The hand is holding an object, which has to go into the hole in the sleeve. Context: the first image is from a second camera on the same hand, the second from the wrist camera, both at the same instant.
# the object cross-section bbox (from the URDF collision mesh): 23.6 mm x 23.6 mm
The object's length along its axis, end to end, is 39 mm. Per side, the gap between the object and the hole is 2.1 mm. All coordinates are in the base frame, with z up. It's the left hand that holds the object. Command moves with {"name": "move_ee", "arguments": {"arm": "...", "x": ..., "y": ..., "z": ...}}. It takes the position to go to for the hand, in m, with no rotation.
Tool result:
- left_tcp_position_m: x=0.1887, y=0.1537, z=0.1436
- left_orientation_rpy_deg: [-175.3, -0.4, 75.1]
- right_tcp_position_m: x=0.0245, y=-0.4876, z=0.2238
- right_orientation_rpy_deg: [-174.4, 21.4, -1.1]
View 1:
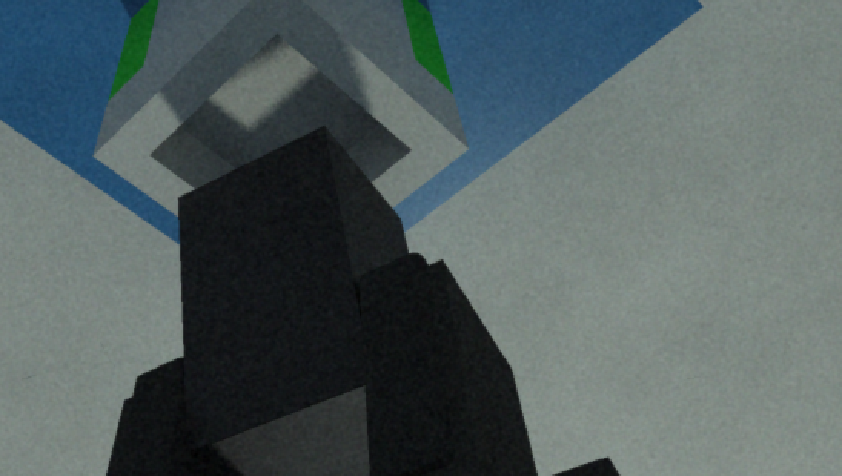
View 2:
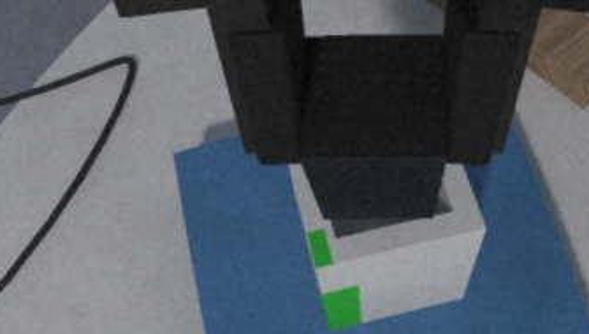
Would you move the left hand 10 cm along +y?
{"name": "move_ee", "arguments": {"arm": "left", "x": 0.1887, "y": 0.2537, "z": 0.1436}}
